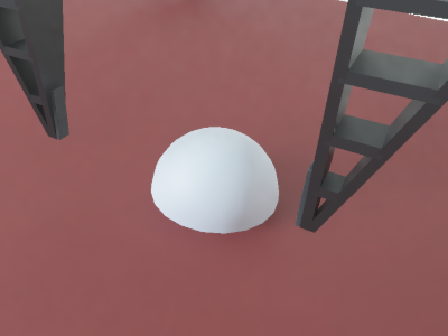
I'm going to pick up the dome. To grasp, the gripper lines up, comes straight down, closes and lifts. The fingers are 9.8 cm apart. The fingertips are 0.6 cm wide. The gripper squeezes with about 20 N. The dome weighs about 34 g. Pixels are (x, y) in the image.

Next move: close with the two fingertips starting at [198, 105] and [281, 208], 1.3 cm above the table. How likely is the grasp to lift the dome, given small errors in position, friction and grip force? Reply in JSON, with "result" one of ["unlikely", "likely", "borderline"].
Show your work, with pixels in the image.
Way in: clear.
The fingers overlap it by 1.4 cm from their tips.
They meet a corner or a slope.
That's too steep for friction to hold.
Answer: {"result": "unlikely"}
